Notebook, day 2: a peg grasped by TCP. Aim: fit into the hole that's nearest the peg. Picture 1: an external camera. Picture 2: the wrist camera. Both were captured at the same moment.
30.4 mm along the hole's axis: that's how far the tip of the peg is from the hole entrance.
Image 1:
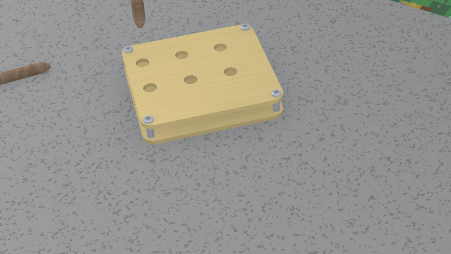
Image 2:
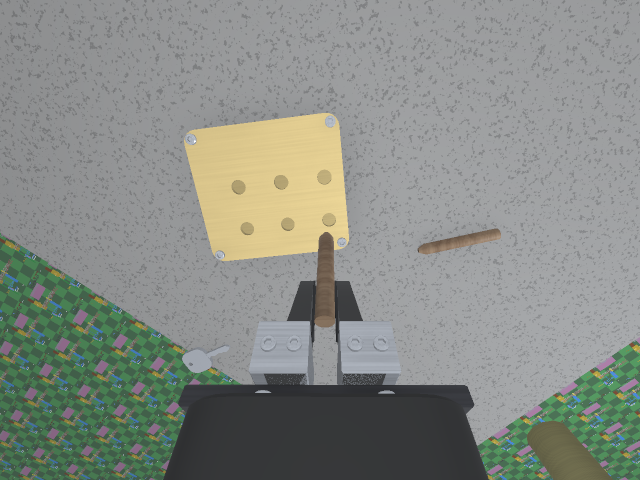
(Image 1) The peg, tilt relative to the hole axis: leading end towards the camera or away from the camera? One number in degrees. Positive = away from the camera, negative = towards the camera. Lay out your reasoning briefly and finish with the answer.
Leading end at [140, 27]
10 mm back along its center line: [138, 13]
If it were straight, that would be at [138, 15]
The difference has a component of 3.0 px away from the camera
At about 0.82 px/mm, that's 3.0 / 0.82 = 3.7 mm
Its tail end leans asin(3.7 / 10) = 22° that way, so its leading end points towards the camera
Answer: -22
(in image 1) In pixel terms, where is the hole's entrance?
[142, 62]
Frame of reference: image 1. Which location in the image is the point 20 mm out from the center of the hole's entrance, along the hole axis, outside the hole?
[139, 40]
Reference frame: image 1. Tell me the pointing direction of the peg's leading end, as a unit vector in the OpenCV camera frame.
[0.08, 0.92, 0.37]
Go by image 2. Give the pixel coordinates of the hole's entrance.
[329, 219]
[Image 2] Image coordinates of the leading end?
[326, 234]
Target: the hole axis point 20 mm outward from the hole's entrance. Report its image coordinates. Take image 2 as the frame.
[329, 227]
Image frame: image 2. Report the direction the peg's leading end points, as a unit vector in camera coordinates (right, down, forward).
[0.02, -0.63, 0.77]
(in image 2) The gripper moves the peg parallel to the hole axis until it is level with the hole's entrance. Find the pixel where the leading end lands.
[326, 222]
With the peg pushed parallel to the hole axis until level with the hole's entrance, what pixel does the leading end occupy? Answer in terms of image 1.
[145, 60]
